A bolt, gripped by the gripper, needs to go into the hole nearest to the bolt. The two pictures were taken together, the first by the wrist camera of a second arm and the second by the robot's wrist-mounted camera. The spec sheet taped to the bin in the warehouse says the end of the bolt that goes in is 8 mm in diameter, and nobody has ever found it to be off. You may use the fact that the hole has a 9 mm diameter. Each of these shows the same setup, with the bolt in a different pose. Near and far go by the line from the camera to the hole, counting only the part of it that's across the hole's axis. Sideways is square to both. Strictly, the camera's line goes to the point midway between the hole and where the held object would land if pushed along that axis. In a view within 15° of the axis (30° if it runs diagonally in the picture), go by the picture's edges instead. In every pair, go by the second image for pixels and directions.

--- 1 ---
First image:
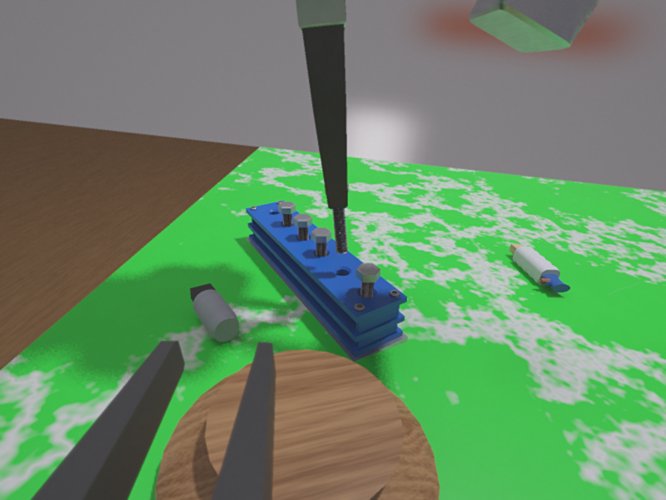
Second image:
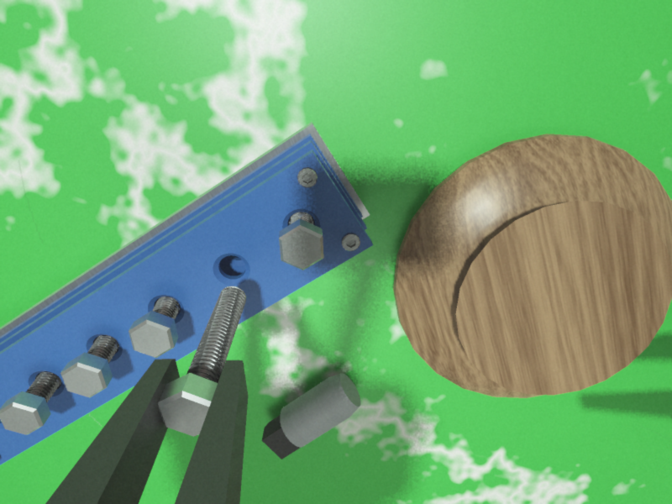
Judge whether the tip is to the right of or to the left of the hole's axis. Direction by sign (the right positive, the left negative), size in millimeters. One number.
2.8
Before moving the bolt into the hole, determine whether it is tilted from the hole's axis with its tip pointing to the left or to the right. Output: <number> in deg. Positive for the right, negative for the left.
4
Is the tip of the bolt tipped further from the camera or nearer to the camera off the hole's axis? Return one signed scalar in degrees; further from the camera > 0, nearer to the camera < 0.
-7
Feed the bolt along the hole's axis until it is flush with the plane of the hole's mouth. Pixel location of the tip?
(240, 271)

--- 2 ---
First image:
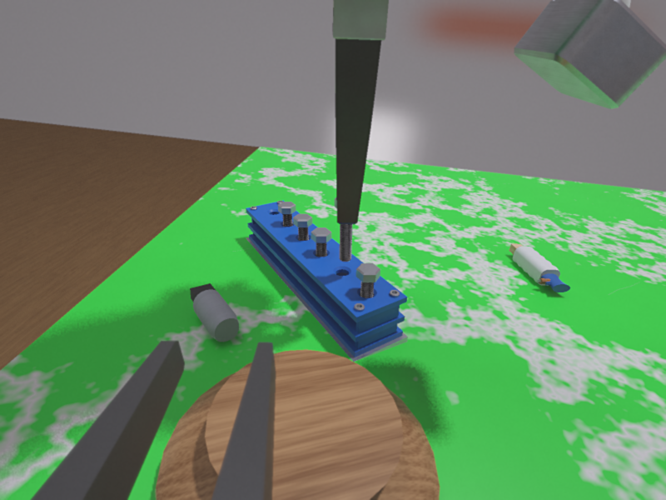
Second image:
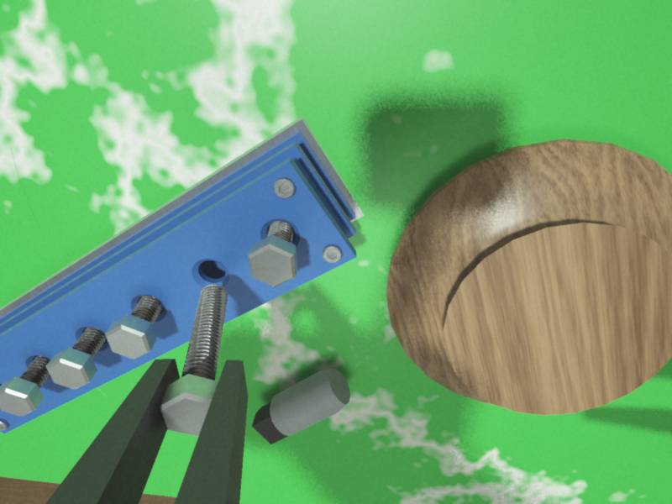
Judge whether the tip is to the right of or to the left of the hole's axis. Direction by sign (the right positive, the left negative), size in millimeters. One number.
3.5
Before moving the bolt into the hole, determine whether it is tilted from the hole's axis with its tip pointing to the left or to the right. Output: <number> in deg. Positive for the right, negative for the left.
-7
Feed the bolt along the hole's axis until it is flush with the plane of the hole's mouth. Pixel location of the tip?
(224, 270)

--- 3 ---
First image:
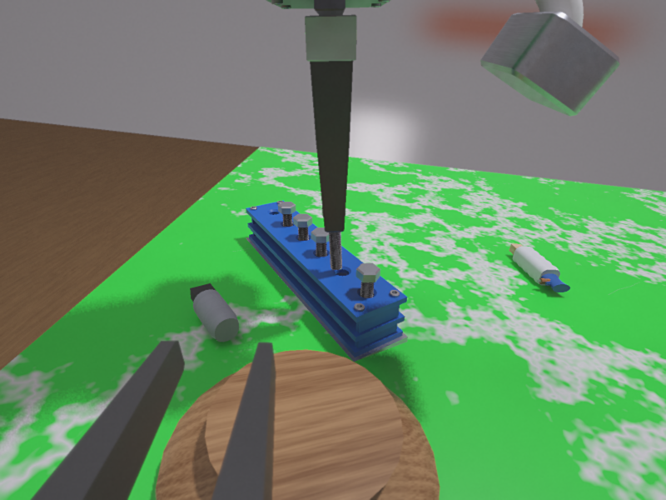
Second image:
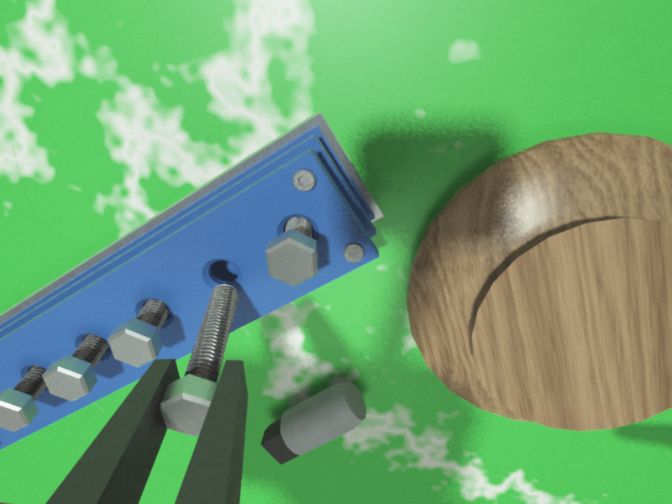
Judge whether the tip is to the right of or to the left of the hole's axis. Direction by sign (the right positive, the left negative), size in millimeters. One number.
3.2
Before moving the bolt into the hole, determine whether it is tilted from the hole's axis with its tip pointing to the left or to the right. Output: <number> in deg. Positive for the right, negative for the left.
-4
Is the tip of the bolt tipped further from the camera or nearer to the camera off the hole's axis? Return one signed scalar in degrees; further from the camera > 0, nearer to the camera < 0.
-1
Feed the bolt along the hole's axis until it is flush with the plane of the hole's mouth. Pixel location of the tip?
(229, 286)

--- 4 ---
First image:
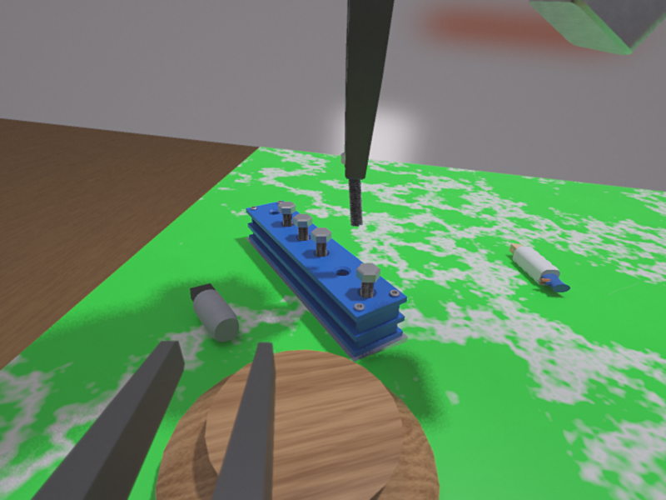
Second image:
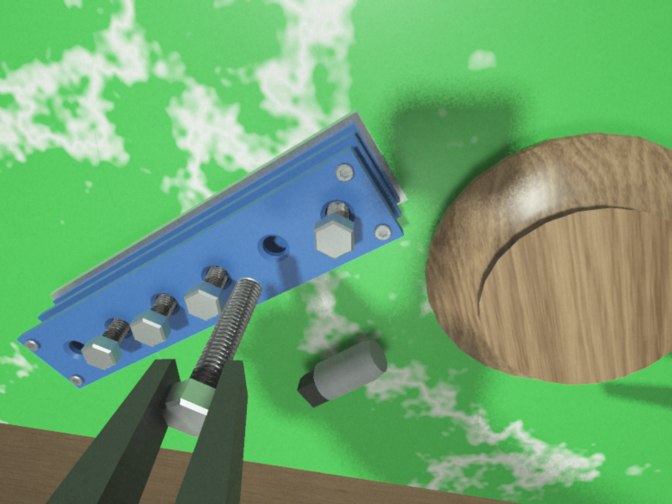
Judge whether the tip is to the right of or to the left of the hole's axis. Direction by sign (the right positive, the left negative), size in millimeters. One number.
-3.0
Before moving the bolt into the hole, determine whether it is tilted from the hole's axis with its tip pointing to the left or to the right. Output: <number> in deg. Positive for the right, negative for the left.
3
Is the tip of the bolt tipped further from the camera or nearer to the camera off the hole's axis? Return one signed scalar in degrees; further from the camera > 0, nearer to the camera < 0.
-6
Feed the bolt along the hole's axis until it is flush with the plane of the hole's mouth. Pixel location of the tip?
(271, 229)
